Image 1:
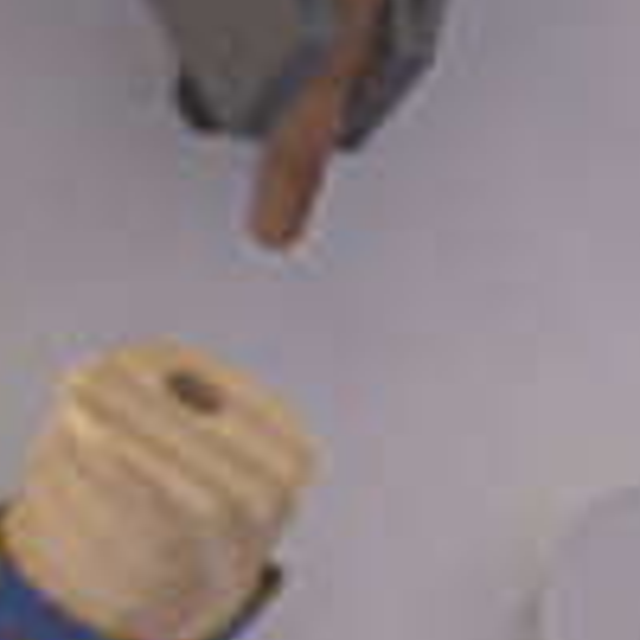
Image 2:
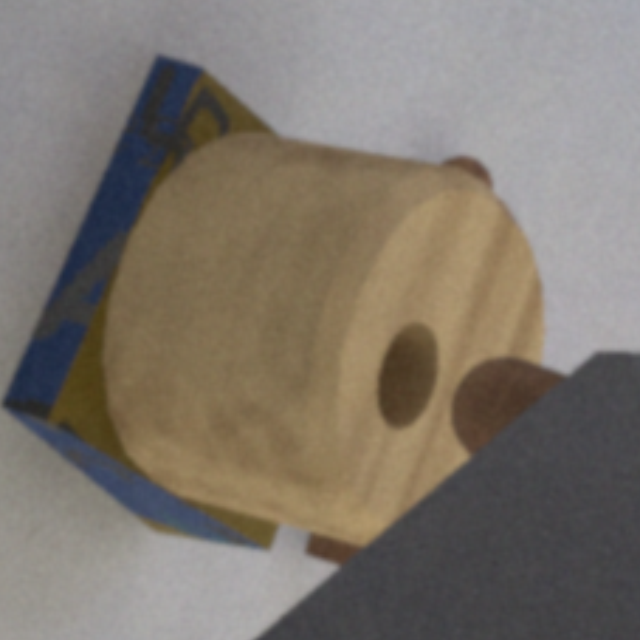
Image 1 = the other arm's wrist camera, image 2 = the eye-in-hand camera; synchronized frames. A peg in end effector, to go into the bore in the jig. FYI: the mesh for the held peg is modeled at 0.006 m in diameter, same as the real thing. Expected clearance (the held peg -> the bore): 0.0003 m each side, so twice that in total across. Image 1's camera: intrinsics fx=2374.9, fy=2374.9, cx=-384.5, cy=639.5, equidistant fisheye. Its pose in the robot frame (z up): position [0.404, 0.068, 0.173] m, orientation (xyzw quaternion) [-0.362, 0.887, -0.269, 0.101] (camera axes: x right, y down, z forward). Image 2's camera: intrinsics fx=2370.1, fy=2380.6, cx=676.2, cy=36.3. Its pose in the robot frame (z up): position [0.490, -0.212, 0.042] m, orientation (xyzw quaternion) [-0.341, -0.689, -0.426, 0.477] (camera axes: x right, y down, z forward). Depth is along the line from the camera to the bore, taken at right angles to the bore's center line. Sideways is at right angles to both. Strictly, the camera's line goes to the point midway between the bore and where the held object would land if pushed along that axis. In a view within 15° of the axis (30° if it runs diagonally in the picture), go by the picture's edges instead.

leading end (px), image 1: [267, 246]
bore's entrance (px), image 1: [194, 392]
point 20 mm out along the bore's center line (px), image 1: [277, 220]
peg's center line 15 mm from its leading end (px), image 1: [312, 107]
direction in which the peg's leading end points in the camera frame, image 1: [-0.15, 0.78, 0.61]
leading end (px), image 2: [463, 395]
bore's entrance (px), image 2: [408, 375]
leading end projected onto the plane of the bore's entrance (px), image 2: [298, 358]
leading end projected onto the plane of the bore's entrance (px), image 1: [223, 337]
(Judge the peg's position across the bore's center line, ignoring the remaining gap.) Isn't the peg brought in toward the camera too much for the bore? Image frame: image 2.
Yes
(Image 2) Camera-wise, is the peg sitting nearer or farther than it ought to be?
nearer
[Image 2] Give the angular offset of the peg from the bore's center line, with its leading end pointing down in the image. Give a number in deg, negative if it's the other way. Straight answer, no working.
-7
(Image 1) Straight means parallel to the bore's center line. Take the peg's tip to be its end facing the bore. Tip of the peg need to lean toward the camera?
No
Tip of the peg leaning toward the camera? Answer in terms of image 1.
Yes
